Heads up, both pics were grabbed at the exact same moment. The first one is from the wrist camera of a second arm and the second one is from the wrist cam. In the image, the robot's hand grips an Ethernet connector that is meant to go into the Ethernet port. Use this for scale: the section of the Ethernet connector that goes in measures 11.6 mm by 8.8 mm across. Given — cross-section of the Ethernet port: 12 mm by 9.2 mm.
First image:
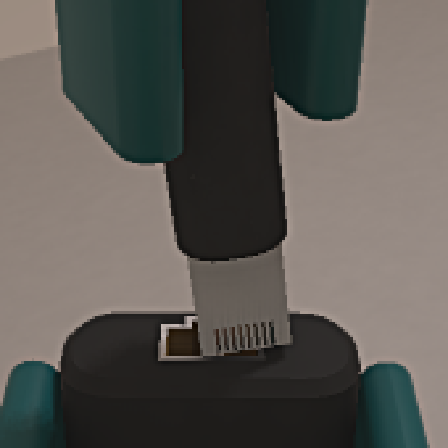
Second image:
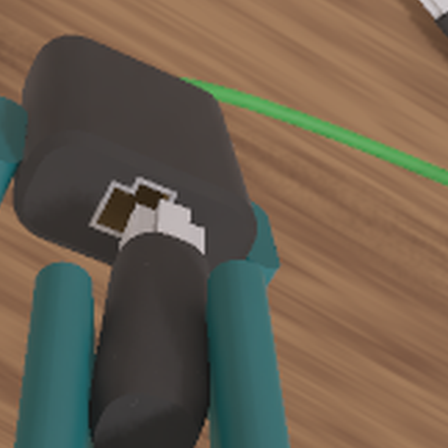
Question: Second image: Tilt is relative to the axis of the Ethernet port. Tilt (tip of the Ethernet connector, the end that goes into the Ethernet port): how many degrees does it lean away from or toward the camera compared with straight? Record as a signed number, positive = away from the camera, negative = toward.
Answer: 4°
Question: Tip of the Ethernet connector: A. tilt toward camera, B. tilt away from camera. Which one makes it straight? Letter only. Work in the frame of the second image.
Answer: A
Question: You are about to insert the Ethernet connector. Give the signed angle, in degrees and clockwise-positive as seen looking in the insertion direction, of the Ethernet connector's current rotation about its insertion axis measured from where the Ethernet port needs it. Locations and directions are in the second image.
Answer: -5°
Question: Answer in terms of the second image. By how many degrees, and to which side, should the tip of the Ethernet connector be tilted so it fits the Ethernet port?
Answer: 6° to the left
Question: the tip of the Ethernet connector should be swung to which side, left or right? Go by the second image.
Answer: left
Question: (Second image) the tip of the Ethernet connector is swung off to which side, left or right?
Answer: right
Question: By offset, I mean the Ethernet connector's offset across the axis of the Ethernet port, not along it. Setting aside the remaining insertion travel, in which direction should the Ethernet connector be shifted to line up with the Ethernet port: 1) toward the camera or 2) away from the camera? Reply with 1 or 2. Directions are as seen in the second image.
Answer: 1
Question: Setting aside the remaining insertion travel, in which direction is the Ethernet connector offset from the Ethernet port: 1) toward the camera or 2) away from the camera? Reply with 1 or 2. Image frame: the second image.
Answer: 2
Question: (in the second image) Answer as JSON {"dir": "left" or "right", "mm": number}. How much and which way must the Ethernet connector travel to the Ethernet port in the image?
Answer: {"dir": "left", "mm": 3}
